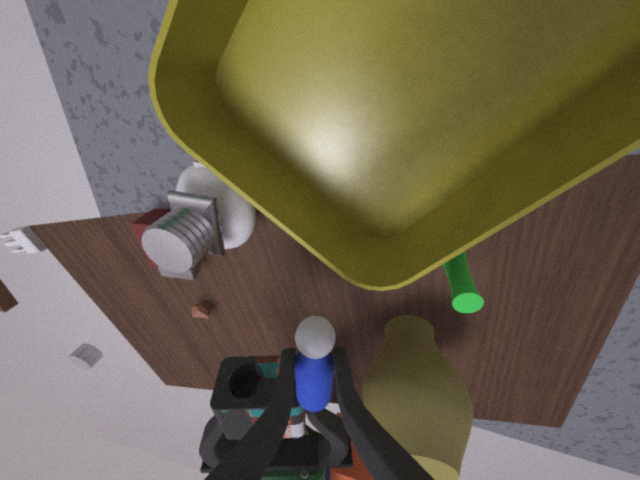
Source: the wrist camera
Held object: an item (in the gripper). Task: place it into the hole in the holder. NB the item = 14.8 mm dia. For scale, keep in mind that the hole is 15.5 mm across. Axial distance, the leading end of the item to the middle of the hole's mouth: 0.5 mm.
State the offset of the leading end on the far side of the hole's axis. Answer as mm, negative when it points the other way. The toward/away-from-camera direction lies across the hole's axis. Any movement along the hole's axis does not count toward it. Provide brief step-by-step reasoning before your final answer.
Leading end at [314, 392], hole at [246, 380]
Gap along the axis ≈ 0.5 mm
Pushed straight in, it lands at [314, 393]
Its miss has a component of 31.6 px to the near side
Scale that way ≈ 2.29 px/mm
Offset = 31.6 / 2.29 = 13.8 mm
Answer: -13.8
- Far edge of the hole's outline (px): [245, 364]
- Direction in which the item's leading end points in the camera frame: [-0.02, 0.79, 0.61]
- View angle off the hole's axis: 30 deg
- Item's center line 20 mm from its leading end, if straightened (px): [313, 367]
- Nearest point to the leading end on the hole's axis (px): [246, 379]
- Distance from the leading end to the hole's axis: 30.5 mm
